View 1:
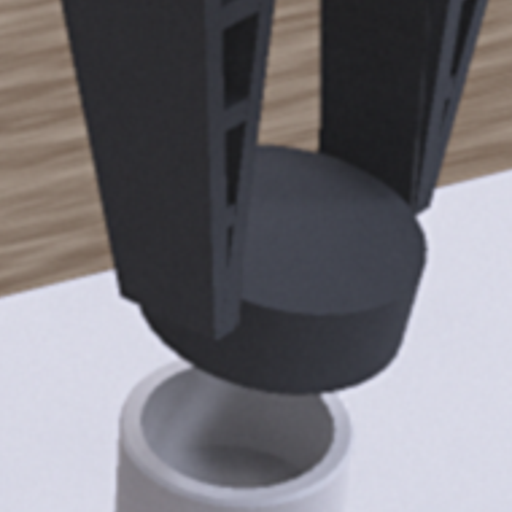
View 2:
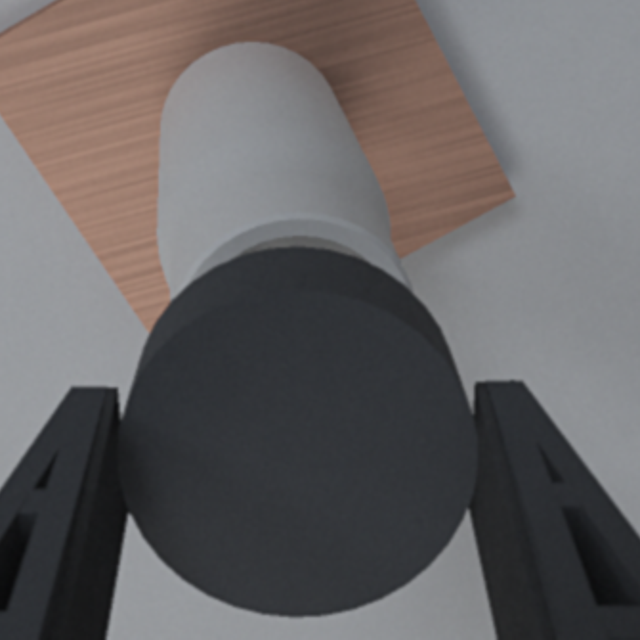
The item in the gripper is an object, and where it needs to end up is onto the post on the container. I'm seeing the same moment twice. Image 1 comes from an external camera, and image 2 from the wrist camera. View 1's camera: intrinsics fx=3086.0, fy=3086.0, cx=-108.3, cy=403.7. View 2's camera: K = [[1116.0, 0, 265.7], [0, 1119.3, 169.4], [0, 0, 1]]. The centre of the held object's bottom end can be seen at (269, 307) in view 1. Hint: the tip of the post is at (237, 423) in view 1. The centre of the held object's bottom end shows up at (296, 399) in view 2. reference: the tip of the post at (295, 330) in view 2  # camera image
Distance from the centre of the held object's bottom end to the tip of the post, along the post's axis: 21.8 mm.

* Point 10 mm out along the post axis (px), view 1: (241, 371)
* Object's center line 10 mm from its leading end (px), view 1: (283, 252)
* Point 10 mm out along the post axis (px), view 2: (303, 366)
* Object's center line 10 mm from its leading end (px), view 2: (296, 439)
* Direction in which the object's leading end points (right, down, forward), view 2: [0.02, -0.25, 0.97]
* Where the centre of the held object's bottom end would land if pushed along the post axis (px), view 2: (279, 316)
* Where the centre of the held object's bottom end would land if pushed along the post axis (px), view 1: (259, 423)

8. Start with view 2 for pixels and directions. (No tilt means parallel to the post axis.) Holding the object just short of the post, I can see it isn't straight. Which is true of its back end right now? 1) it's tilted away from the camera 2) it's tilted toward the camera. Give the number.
2

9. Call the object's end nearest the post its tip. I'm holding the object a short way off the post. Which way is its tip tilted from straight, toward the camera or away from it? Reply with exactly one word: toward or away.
away

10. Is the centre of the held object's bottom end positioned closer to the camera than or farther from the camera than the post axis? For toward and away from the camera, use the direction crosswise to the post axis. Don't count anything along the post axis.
Closer

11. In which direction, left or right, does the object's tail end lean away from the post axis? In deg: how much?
4° left

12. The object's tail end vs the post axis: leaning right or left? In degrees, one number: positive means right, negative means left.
-4

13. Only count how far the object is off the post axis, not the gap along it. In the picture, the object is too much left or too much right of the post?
Too much left

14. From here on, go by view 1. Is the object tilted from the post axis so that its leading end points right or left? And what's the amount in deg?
7° left

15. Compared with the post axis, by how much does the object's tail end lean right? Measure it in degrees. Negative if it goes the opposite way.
+7
